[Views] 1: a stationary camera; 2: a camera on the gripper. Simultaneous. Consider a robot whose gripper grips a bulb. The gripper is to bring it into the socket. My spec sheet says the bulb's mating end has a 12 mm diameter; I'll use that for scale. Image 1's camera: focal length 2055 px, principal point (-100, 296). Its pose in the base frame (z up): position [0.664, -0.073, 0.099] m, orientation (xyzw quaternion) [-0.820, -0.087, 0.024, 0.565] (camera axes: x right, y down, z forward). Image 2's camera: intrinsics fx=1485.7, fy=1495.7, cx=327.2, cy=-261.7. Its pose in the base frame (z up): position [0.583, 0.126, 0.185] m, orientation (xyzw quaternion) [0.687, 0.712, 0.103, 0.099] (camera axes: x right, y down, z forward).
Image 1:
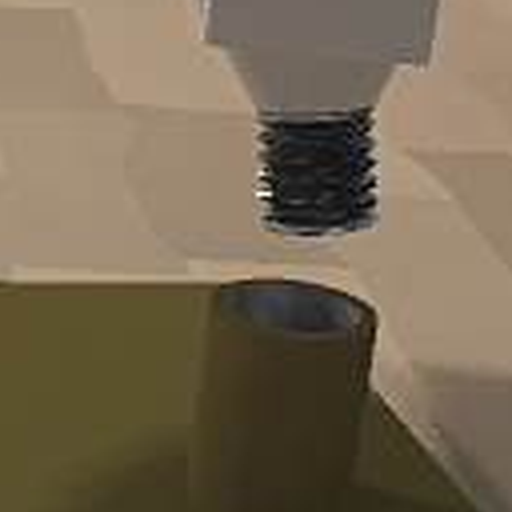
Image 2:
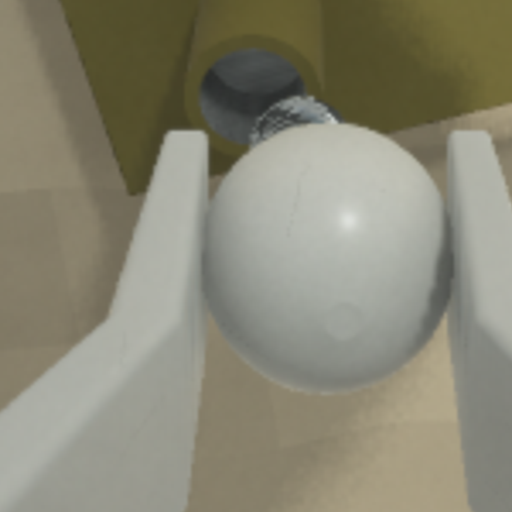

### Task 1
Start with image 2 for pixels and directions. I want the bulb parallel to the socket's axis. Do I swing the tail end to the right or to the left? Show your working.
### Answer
Leading end at (299, 143)
30 mm back along its center line: (331, 271)
If it were straight, that would be at (293, 314)
The difference has a component of 35.1 px to the right
At about 10.44 px/mm, that's 35.1 / 10.44 = 3.4 mm
Its tail end leans asin(3.4 / 30) = 7° that way, so its leading end points to the left
So: Left
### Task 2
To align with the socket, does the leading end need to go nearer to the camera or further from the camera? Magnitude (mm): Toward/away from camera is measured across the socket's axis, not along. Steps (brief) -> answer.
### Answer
Image 2: leading end at (299, 143), socket at (252, 97)
Image 1: leading end at (318, 224), socket at (293, 308)
Let g be the gap along the axis, d the offset away from image 2's camera, and s the offset to the right in image 2
s ≈ 5.8 mm
In image 2 it looks 4.6 mm out along the axis: 0.5 g + 0.86 d - 0.03 s = 4.6
In image 1 it looks 8.7 mm out along the axis: 0.94 g + 0.01 d + 0.35 s = 8.7
Solving: g = 7.1 mm, d = 1.4 mm
So: Nearer, 1.4 mm
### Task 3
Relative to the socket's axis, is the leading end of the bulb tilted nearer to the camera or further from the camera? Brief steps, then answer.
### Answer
Leading end at (299, 143)
30 mm back along its center line: (331, 271)
If it were straight, that would be at (293, 314)
The difference has a component of 41.7 px nearer to the camera
At about 8.98 px/mm, that's 41.7 / 8.98 = 4.6 mm
Its tail end leans asin(4.6 / 30) = 9° that way, so its leading end points further from the camera
So: Further
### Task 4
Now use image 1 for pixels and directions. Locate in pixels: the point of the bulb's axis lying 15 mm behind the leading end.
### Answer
(314, 74)
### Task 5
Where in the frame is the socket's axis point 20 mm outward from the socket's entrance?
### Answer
(320, 112)
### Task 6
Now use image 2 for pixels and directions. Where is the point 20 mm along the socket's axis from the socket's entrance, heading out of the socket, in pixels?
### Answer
(243, 194)
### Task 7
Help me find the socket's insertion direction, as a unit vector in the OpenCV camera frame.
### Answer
[0.00, -0.28, 0.96]
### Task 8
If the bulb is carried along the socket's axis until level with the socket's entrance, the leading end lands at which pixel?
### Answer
(300, 111)
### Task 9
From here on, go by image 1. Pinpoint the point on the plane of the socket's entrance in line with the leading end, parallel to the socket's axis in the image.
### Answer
(309, 289)
